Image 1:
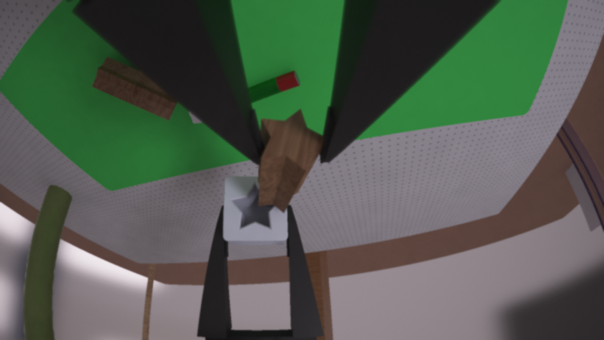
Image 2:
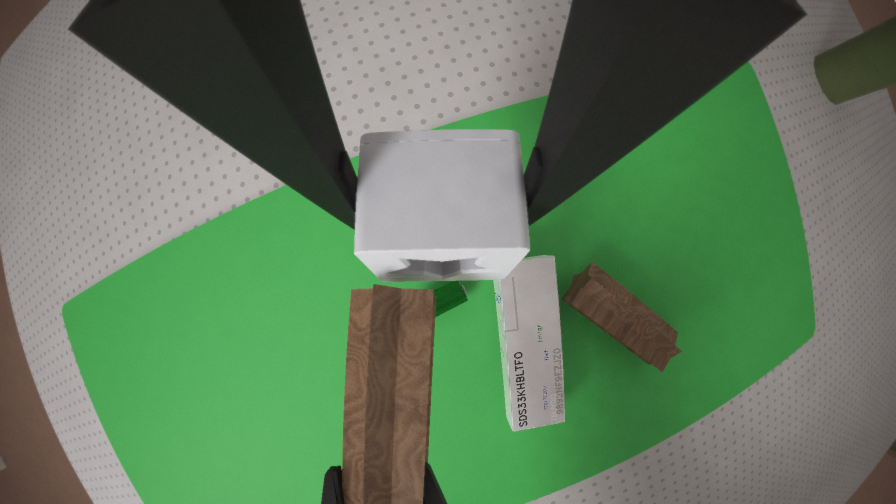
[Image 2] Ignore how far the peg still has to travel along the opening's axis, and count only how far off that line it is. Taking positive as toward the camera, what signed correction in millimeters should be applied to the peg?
+10 mm
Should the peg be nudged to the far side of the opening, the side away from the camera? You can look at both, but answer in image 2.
No
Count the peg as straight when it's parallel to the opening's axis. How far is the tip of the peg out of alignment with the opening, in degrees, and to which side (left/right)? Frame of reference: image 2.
4 degrees, right
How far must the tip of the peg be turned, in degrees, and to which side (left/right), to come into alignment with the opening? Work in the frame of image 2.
4 degrees, left
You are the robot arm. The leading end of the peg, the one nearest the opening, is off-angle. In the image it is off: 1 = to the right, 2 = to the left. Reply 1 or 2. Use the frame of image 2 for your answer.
1
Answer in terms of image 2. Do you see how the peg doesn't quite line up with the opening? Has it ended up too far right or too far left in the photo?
It's ended up too far left.
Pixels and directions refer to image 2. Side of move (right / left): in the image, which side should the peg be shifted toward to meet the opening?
Right
